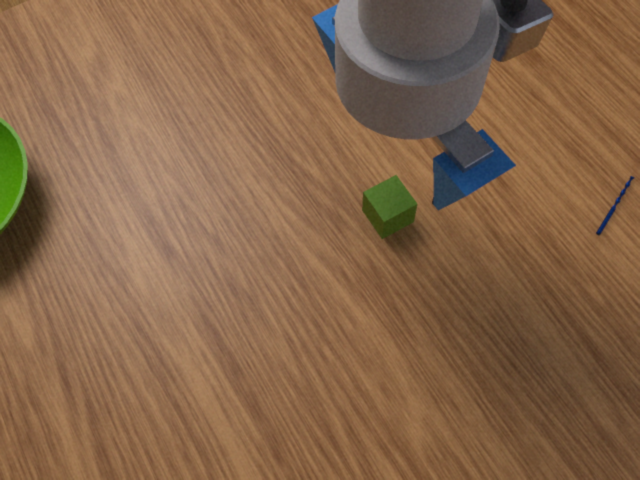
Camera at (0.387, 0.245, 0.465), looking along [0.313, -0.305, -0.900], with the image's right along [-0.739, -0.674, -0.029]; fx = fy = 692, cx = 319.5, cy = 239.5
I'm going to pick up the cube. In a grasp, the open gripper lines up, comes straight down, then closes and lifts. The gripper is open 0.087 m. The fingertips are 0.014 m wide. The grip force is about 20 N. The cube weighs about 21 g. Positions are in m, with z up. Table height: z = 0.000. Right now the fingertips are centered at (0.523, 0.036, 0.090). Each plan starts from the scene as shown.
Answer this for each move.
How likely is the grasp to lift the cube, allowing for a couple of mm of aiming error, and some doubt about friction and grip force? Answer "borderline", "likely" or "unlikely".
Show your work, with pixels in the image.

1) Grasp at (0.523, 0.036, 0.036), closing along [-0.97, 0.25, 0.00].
Open fingertips: (359, 148) and (430, 236)
Their height above the table: 0.036 m
Way in: clear.
Between the pads: nothing. They close 0.008 m short of it.
Answer: unlikely

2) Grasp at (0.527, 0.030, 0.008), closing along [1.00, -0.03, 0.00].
Open fingertips: (350, 167) and (437, 237)
Their height above the table: 0.008 m
Way in: clear.
The fingers overlap it by 0.021 m from their tips.
Width at the pads: 0.030 m
Once gripped, the pads press on it about 5° from head-on.
Weight: about 21 g
Center of mass: (389, 207), 0.009 m horizontally from the middle of where it's gripped
The pads can hold that.
Answer: likely

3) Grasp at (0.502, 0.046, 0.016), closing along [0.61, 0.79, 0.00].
Open fingertips: (346, 239) and (464, 220)
Their height above the table: 0.016 m
Way in: clear.
The fingers overlap it by 0.012 m from their tips.
They meet a corner or a slope.
That's too steep for friction to hold.
Answer: unlikely

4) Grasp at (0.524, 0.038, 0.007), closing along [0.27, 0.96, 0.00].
Open fingertips: (339, 239) and (435, 184)
Their height above the table: 0.007 m
Way in: clear.
The fingers overlap it by 0.022 m from their tips.
Width at the pads: 0.028 m
Once gripped, the pads press on it head-on.
Weight: about 21 g
Center of mass: (389, 207), 0.000 m horizontally from the middle of where it's gripped
The pads can hold that.
Answer: likely

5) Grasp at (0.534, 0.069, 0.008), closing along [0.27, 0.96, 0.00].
Open fingertips: (301, 259) and (400, 202)
Their height above the table: 0.008 m
Way in: a finger hits the cube at (397, 182).
Answer: unlikely

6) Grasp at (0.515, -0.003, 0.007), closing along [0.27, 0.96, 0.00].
Open fingertips: (385, 209) and (478, 156)
Their height above the table: 0.007 m
Way in: a finger hits the cube at (392, 202).
Answer: unlikely

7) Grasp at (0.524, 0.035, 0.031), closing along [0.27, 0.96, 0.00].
Open fingertips: (342, 221) and (442, 164)
Their height above the table: 0.031 m
Way in: clear.
Between the pads: nothing. They close 0.003 m short of it.
Answer: unlikely
